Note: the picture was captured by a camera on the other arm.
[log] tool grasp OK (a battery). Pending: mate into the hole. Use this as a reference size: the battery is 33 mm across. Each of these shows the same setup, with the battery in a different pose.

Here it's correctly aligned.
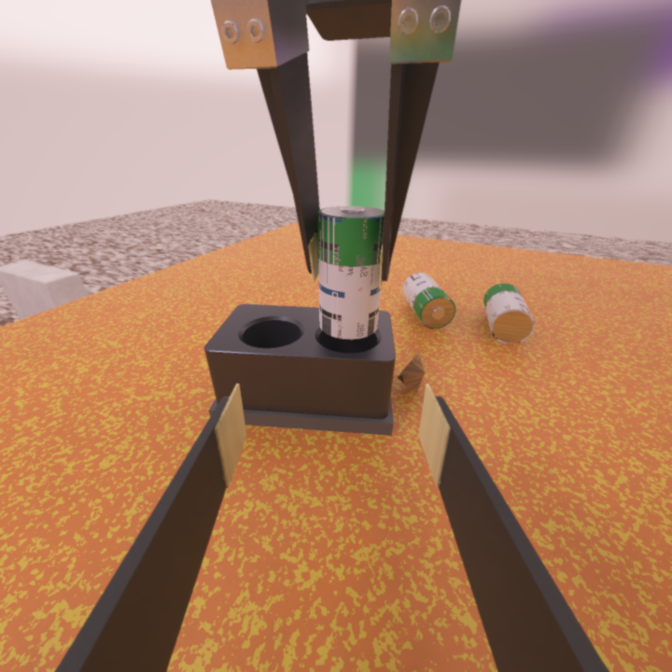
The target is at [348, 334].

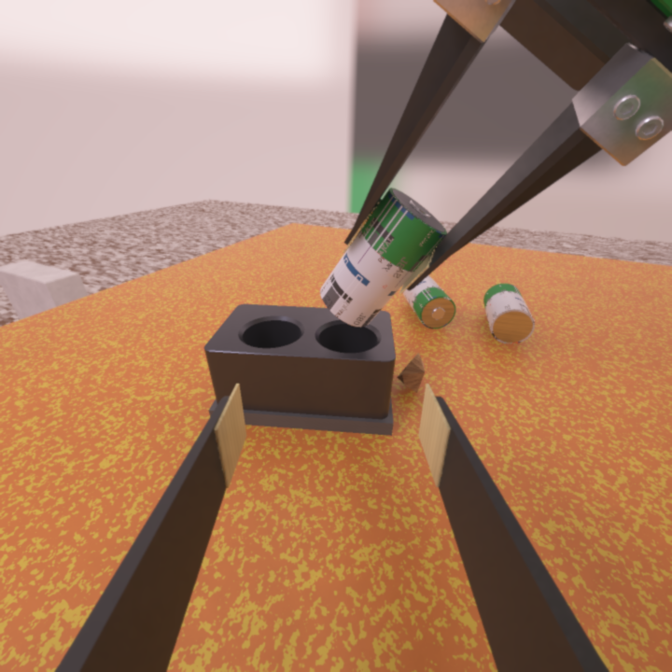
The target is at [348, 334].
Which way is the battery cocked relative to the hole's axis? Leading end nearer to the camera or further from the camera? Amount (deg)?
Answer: Further, 8.7°
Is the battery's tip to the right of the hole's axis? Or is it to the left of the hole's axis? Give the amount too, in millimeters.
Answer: Left, 1.9 mm
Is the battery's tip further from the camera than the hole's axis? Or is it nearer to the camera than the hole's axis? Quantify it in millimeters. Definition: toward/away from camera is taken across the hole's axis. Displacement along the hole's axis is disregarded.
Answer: Further, 1.4 mm

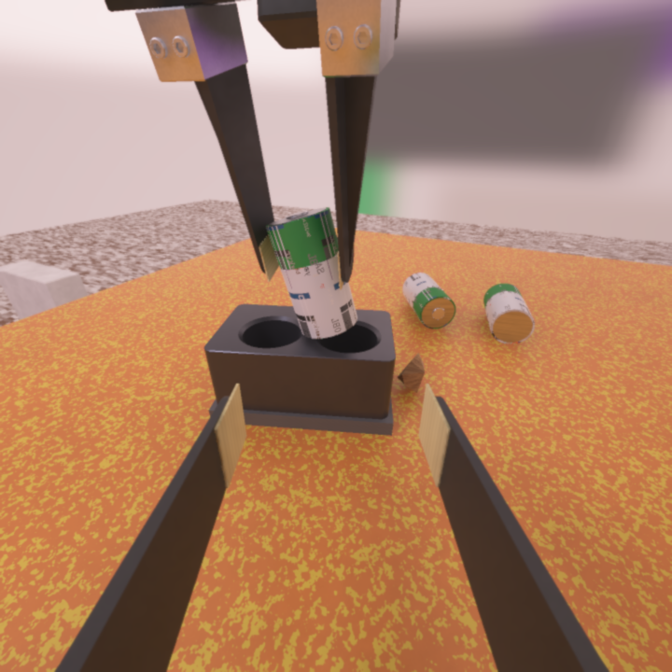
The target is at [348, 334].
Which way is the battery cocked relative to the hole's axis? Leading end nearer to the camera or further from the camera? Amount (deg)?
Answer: Nearer, 3.7°
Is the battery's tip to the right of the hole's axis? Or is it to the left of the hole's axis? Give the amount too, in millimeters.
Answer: Left, 10.7 mm
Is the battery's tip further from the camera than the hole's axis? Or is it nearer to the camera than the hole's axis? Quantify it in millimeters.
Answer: Further, 2.3 mm

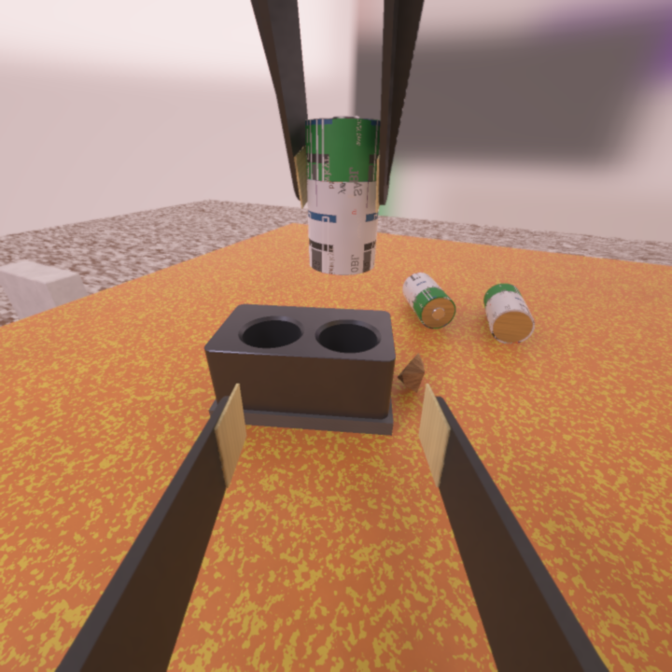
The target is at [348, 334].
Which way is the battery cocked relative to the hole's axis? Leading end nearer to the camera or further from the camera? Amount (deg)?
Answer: 0.0°
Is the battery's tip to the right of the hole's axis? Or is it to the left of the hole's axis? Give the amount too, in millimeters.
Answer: Left, 4.5 mm
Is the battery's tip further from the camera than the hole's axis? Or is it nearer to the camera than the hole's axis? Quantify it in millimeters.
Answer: Nearer, 1.5 mm

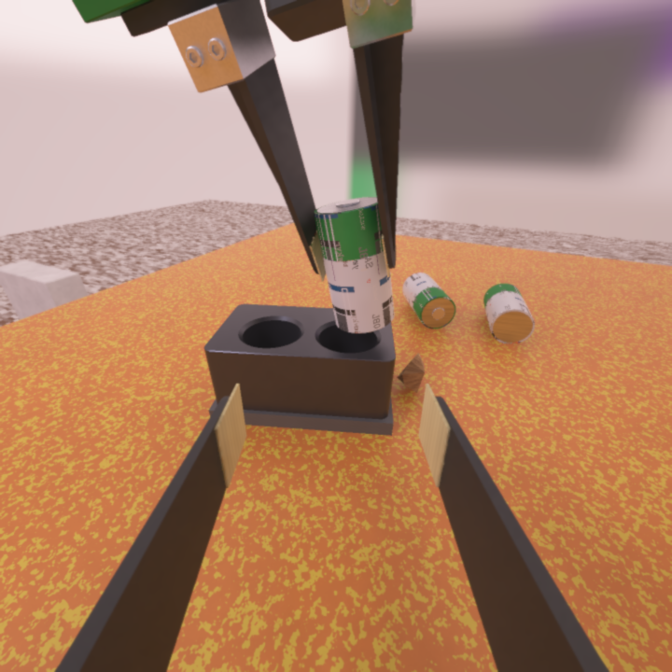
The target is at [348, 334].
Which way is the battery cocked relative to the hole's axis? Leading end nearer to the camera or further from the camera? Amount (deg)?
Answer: Further, 1.1°
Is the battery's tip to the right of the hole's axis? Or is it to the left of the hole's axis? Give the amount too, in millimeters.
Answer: Right, 9.1 mm
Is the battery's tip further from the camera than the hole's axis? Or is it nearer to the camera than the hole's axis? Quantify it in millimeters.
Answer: Further, 1.4 mm

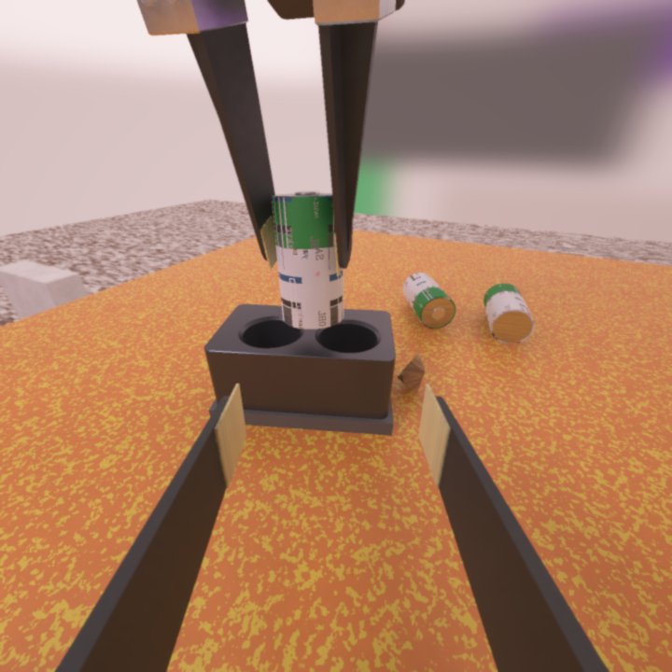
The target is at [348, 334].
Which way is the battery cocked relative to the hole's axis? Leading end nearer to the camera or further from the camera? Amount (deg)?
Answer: Nearer, 4.5°
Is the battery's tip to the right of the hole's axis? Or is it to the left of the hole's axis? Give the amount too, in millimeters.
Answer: Left, 19.5 mm
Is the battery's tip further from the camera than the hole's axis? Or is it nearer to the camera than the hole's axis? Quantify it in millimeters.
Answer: Nearer, 4.9 mm

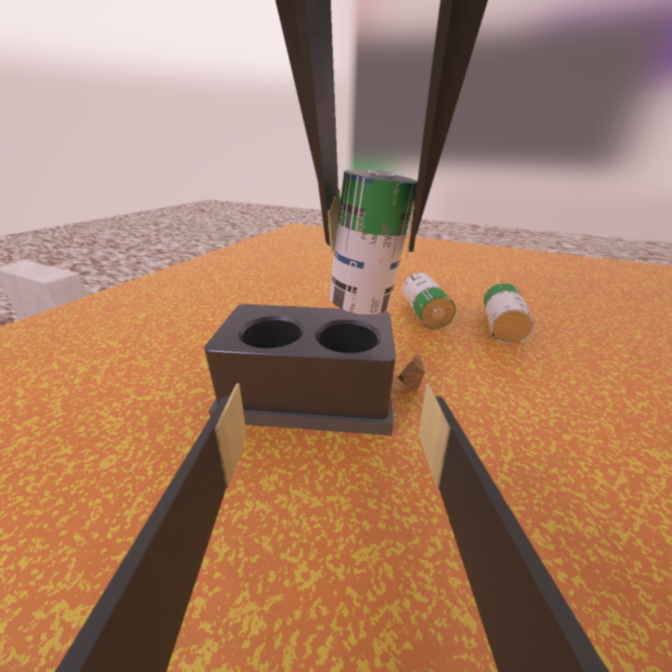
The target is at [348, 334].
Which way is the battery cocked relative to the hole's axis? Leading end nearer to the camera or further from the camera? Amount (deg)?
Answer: Further, 1.3°
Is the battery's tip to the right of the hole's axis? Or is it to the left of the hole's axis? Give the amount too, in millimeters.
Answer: Right, 5.4 mm
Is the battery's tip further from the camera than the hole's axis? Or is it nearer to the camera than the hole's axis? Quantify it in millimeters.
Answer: Nearer, 1.2 mm

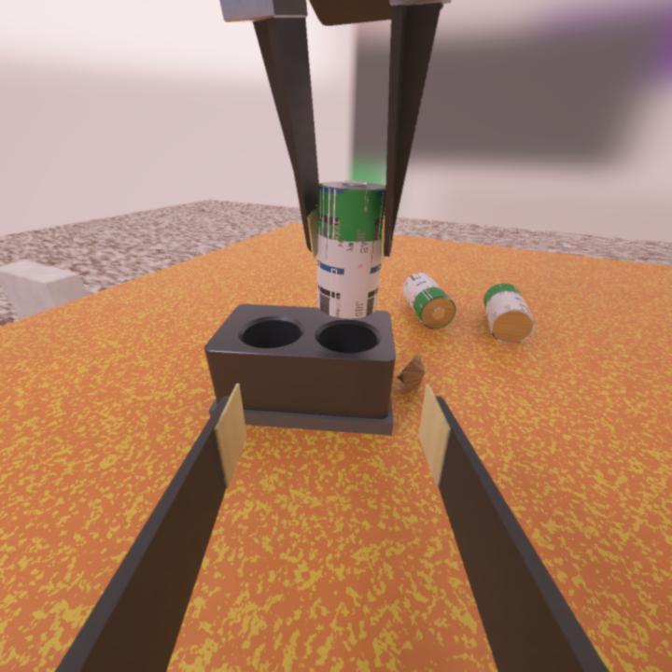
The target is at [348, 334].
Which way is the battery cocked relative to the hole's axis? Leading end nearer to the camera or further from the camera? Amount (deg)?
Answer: Further, 0.4°
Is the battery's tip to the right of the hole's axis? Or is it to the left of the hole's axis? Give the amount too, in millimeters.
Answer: Left, 1.3 mm
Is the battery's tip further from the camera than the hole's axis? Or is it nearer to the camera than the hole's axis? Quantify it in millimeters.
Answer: Further, 2.1 mm
